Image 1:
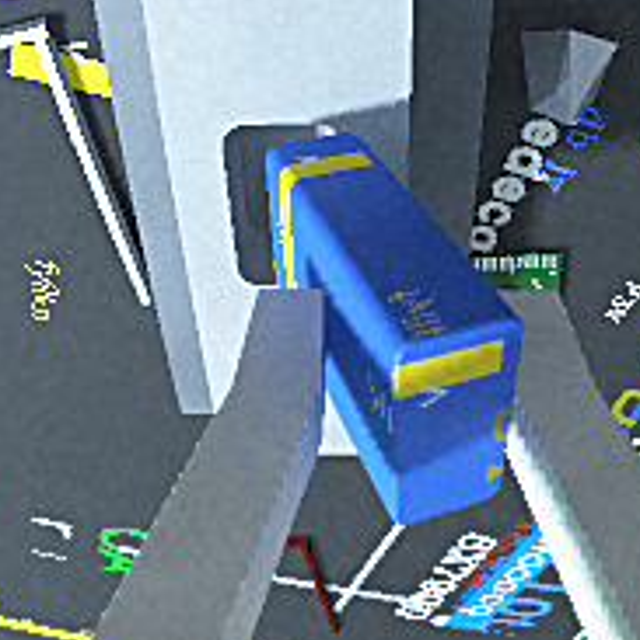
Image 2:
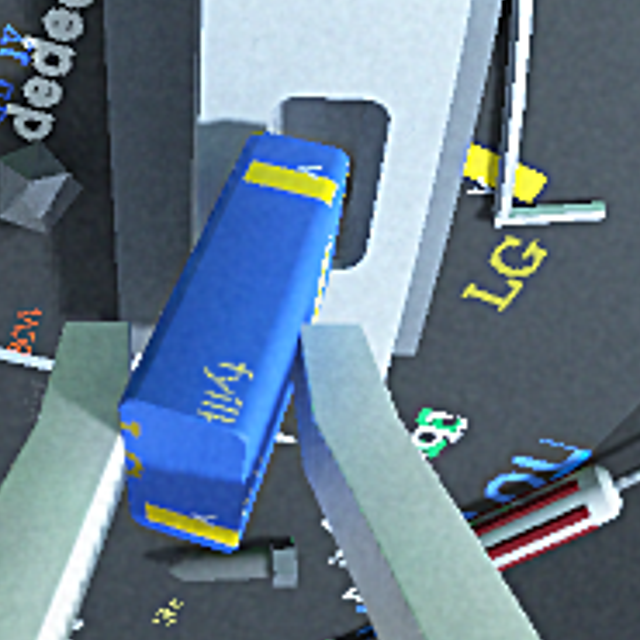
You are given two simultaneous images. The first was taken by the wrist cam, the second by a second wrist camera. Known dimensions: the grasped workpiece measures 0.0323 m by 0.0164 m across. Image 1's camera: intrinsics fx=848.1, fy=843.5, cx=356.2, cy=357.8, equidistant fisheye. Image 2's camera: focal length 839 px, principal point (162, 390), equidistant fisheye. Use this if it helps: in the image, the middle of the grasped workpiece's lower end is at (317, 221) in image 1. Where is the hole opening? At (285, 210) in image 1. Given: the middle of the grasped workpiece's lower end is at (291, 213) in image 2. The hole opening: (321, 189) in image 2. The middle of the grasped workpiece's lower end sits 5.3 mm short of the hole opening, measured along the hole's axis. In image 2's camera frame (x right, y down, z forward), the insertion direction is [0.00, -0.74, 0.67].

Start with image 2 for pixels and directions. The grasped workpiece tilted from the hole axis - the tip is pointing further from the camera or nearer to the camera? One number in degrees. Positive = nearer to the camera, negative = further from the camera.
0
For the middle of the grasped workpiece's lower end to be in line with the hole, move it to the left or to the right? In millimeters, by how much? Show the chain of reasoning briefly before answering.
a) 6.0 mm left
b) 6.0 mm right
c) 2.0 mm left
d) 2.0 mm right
Tip at (291, 213), hole at (321, 189)
Gap along the axis ≈ 5.3 mm
Pushed straight in, it lands at (287, 195)
Its miss has a component of 34.5 px to the left
Scale that way ≈ 5.75 px/mm
Offset = 34.5 / 5.75 = 6.0 mm
=> b
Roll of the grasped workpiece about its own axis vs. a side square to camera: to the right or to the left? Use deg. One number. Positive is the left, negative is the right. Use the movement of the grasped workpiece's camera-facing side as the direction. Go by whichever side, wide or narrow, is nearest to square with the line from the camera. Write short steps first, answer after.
Across its tip, its midline runs from (247, 203) to (336, 225)
Square to the camera, that would run from (248, 196) to (334, 231)
So it's rolled about 11° to the left
=> +11
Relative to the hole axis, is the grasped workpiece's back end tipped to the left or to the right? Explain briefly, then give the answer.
Tip at (291, 213)
50 mm back along its center line: (194, 455)
If it were straight, that would be at (334, 449)
The difference has a component of 140.8 px to the left
At about 7.7 px/mm, that's 140.8 / 7.7 = 18.3 mm
Its back end leans asin(18.3 / 50) = 21° that way, so its tip points to the right
=> Left
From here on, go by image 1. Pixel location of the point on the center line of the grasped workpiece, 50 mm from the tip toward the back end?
(439, 406)
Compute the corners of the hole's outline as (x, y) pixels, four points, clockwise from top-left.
(219, 125), (340, 123), (344, 285), (239, 286)
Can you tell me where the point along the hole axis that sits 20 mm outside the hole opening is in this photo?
(278, 284)
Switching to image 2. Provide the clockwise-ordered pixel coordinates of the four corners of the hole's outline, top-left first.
(270, 96), (393, 100), (362, 270), (256, 269)
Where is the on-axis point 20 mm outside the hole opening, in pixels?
(339, 262)
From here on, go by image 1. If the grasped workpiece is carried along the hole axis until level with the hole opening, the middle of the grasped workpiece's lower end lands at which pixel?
(318, 203)
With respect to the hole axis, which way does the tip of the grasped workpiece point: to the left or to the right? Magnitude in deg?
Left, 19 degrees
